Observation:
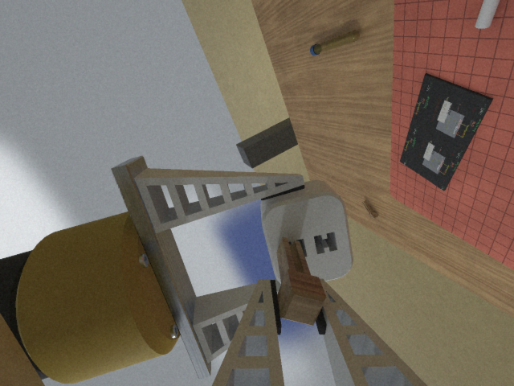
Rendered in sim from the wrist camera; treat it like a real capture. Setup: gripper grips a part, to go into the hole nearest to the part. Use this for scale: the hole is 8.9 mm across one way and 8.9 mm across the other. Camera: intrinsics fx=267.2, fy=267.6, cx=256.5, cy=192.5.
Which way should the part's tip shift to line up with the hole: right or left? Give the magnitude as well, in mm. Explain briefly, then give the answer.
Tip at (287, 247), hole at (295, 249)
Gap along the axis ≈ 0.6 mm
Pushed straight in, it lands at (287, 246)
Its miss has a component of 6.3 px left
Scale that way ≈ 2.32 px/mm
Offset = 6.3 / 2.32 = 2.7 mm
=> right, 2.7 mm

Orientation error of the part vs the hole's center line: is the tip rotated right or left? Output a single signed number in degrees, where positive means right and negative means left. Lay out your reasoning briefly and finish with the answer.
Tip at (287, 247)
30 mm back along its center line: (299, 293)
If it were straight, that would be at (299, 293)
The difference has a component of 0.0 px right
At about 3.11 px/mm, that's 0.0 / 3.11 = 0.0 mm
Its tail end leans asin(0.0 / 30) = 0° that way
=> 0

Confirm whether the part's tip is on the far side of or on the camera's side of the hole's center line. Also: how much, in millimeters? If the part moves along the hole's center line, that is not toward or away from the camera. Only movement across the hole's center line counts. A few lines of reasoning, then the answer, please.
Tip at (287, 247), hole at (295, 249)
Gap along the axis ≈ 0.6 mm
Pushed straight in, it lands at (287, 246)
Its miss has a component of 5.2 px towards the camera
Scale that way ≈ 2.05 px/mm
Offset = 5.2 / 2.05 = 2.5 mm
=> camera's side, 2.5 mm

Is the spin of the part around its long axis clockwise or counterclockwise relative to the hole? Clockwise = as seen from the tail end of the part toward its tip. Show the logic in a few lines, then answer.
Across its tip, its midline runs from (279, 244) to (296, 249)
Matched to the hole, that would run from (279, 249) to (296, 245)
So it's rolled about 31° clockwise
=> clockwise

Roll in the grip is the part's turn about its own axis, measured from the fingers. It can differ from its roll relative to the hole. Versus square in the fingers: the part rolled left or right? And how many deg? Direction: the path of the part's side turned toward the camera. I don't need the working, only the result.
right, 16 degrees

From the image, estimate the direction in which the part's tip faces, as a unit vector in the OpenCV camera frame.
[-0.01, -0.31, 0.95]
